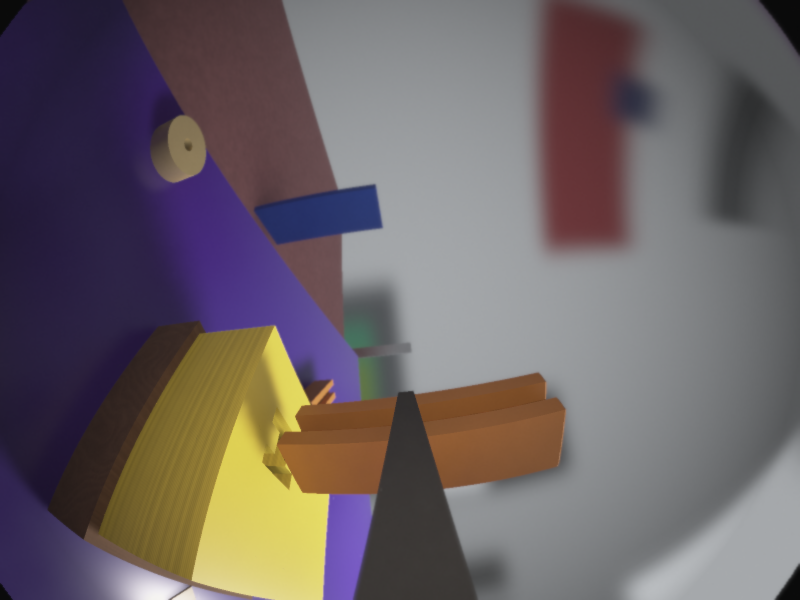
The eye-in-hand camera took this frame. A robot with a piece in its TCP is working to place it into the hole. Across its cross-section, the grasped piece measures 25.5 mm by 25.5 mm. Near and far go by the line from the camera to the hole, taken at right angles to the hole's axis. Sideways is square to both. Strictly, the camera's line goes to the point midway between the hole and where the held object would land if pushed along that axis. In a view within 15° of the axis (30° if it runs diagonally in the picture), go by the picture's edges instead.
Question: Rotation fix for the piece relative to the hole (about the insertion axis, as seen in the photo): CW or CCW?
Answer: CCW
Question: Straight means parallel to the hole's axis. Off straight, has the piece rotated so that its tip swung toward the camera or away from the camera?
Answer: Away from the camera
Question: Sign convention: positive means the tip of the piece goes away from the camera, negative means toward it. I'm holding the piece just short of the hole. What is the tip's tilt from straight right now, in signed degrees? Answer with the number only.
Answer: 7.1
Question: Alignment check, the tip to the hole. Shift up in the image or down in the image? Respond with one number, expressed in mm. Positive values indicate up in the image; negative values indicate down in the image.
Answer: -0.6
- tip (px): (299, 448)
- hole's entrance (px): (282, 449)
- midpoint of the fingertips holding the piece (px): (410, 433)
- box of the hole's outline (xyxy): [263, 407, 297, 489]
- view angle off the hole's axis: 64.9 degrees
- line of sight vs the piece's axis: 61.0 degrees
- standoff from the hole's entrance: 8.1 mm
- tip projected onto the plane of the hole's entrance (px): (281, 448)
